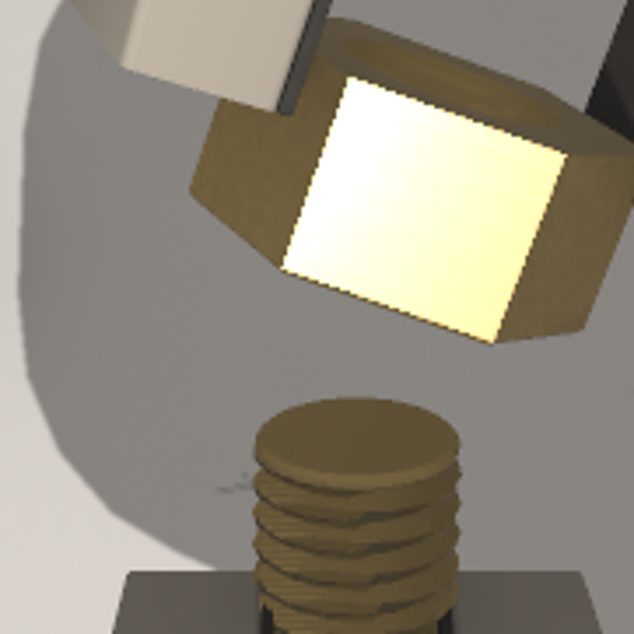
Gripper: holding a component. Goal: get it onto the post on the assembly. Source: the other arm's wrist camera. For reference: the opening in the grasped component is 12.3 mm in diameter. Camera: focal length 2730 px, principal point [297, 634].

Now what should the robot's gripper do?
Tilt the component's tail end 19° left and 7° to the near side, pivoting on its leading end. Move the component 1 mm left and 4 mm to the far side. Then slide it straight on.
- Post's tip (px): [357, 435]
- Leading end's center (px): [385, 266]
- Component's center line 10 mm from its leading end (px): [451, 86]
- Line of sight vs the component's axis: 78°
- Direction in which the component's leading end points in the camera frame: [-0.33, 0.88, 0.34]
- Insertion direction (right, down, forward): [0.00, 0.89, 0.46]
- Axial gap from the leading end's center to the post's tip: 11 mm
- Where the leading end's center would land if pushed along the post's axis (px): [382, 463]
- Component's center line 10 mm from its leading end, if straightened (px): [388, 80]
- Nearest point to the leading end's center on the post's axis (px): [359, 241]
